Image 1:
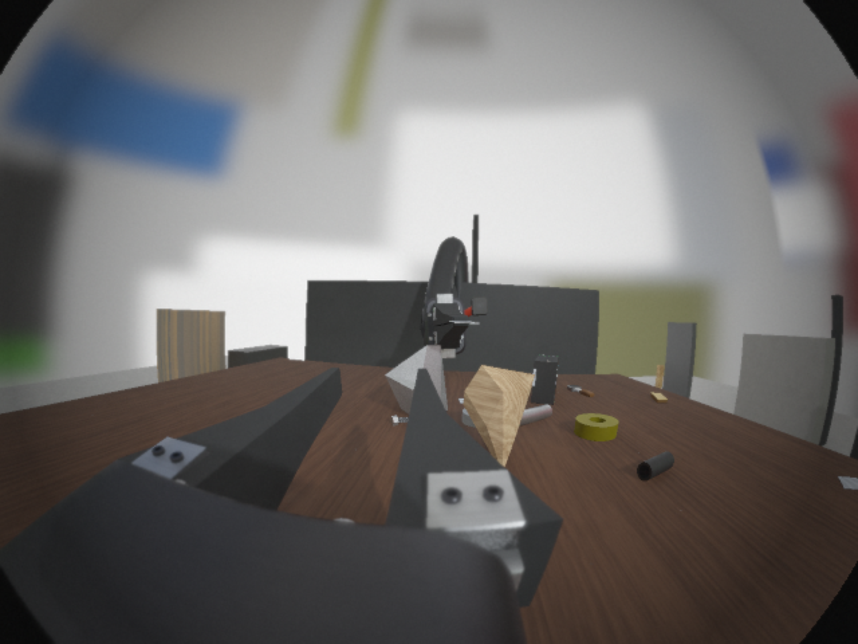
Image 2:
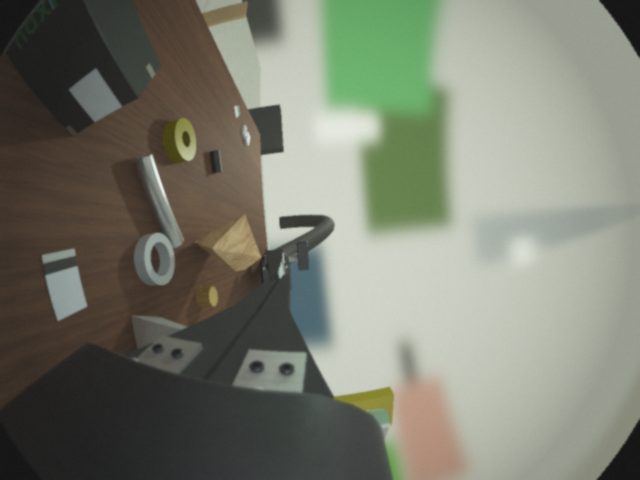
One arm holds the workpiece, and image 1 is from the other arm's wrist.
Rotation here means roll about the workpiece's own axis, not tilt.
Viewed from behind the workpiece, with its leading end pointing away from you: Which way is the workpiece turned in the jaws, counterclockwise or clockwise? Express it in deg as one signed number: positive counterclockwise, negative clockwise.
+4
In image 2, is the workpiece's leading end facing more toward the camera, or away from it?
Away
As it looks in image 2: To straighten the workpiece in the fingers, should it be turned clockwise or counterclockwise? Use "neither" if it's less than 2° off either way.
Clockwise
